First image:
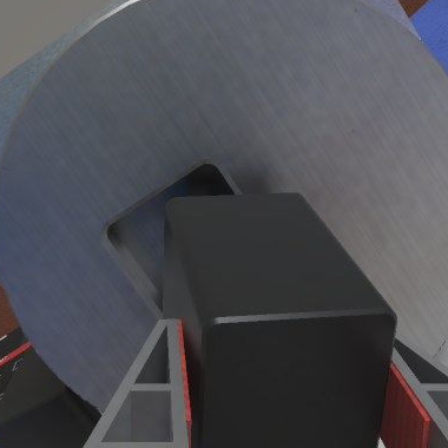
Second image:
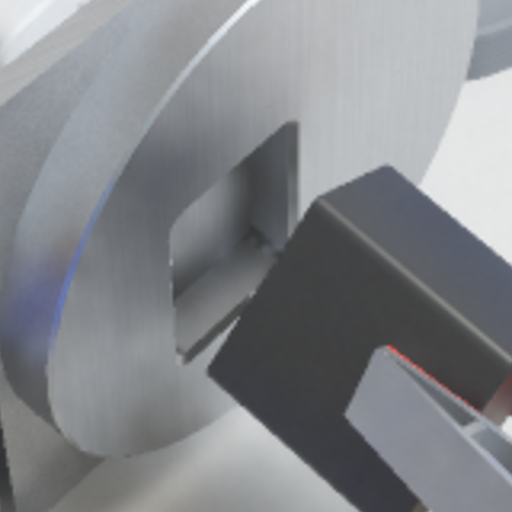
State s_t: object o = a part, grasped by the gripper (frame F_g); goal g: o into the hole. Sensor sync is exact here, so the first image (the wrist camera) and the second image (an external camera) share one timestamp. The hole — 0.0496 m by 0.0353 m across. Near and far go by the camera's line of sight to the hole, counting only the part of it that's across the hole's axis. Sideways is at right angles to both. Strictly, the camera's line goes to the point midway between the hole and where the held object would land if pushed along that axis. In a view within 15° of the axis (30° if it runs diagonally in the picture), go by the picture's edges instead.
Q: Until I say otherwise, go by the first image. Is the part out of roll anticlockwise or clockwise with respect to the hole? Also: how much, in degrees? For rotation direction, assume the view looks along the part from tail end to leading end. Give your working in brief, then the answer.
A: Across its leading end, its midline runs from [165, 285] to [295, 279]
Matched to the hole, that would run from [176, 317] to [286, 246]
So it's rolled about 34° clockwise
Answer: clockwise, 34°
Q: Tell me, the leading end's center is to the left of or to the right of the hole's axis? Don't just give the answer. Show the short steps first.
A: Leading end at [230, 282], hole at [207, 269]
Gap along the axis ≈ 12.3 mm
Pushed straight in, it lands at [225, 263]
Its miss has a component of 19.0 px to the right
Scale that way ≈ 3.7 px/mm
Offset = 19.0 / 3.7 = 5.1 mm
Answer: right
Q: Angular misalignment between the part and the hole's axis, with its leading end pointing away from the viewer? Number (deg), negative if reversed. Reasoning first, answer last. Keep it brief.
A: If it were straight, the part would be seen about 25° from end-on
It's seen about 34° from end-on
Its tail end leans 34 - 25 = 9° away from the viewer, so its leading end points toward the viewer
Answer: -9
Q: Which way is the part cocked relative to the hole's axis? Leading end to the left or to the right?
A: left
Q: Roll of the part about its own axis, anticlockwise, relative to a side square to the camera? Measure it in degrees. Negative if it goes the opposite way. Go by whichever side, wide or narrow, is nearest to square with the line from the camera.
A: -22
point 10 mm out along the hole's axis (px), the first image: [210, 284]
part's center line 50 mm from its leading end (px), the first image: [291, 427]
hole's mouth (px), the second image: [237, 245]
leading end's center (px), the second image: [297, 266]
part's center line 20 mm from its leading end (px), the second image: [370, 329]
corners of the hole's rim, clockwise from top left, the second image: [174, 225], [293, 120], [293, 262], [182, 364]
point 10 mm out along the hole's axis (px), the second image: [272, 271]
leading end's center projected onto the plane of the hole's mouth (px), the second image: [253, 234]
